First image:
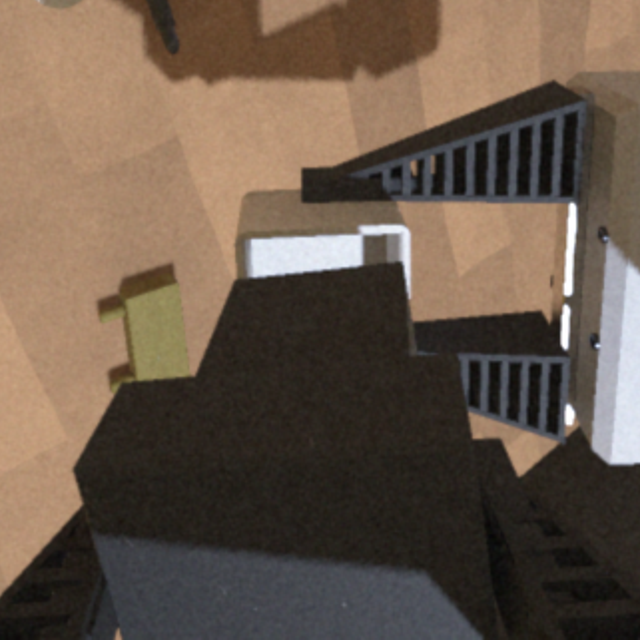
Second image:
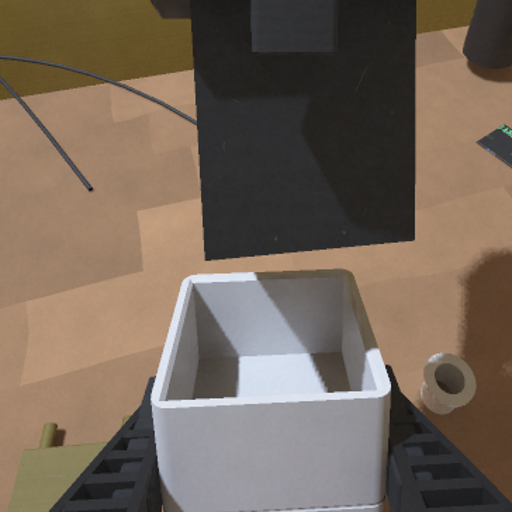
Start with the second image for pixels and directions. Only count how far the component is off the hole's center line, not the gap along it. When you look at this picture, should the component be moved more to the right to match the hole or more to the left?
left
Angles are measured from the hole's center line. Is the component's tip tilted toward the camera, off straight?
Yes.
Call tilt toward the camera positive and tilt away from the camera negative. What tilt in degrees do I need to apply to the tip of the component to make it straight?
-8°
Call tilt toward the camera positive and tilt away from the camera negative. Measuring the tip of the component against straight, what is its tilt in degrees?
+8°
